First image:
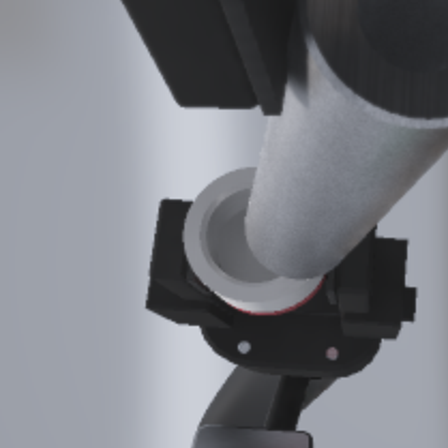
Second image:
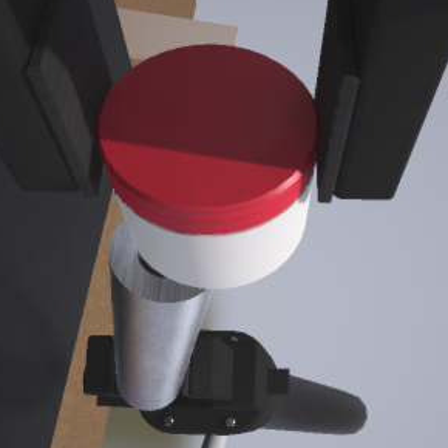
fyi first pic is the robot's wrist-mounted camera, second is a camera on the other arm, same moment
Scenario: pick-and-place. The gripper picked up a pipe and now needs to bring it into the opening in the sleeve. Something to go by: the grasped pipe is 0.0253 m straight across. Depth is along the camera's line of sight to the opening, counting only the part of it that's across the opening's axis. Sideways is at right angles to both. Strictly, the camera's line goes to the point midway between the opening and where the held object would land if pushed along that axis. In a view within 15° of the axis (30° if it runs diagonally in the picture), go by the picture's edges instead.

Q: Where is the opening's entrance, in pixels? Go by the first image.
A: [256, 233]

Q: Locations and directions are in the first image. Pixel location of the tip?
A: [299, 227]

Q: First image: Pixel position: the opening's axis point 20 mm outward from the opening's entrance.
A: [243, 212]

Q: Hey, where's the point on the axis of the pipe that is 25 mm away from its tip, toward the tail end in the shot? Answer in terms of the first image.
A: [315, 199]

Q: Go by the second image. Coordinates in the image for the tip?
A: [166, 252]

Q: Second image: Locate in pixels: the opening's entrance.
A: [217, 210]

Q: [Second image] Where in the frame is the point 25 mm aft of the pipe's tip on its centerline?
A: [160, 299]

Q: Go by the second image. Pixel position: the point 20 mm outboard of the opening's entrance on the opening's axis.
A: [222, 260]

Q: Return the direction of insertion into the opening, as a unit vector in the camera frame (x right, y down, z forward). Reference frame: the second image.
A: [0.02, -0.43, -0.90]

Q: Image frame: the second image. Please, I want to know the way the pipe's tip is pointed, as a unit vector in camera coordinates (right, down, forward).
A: [0.23, -0.41, -0.88]

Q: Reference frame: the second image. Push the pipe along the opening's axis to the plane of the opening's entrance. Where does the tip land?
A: [155, 213]

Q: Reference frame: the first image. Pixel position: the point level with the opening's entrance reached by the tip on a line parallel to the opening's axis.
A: [304, 242]

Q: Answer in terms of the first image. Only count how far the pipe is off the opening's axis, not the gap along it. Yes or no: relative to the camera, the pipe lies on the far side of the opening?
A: No

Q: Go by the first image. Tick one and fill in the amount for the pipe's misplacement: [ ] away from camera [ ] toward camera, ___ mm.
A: Toward camera, 7.3 mm

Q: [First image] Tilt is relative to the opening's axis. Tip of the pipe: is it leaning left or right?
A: Left.

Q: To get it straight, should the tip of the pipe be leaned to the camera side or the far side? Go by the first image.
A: Lean it 6° to the camera side.

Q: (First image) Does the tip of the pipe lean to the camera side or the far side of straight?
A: It leans to the far side, by 6°.

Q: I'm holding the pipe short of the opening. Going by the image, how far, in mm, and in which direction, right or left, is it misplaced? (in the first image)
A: 10.2 mm, right

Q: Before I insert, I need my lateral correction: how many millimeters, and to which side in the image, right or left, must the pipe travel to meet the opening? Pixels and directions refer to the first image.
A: 10.2 mm, left

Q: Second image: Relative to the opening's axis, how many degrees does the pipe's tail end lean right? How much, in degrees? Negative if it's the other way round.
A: -12

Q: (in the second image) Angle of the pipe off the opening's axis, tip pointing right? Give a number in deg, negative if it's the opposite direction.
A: +12
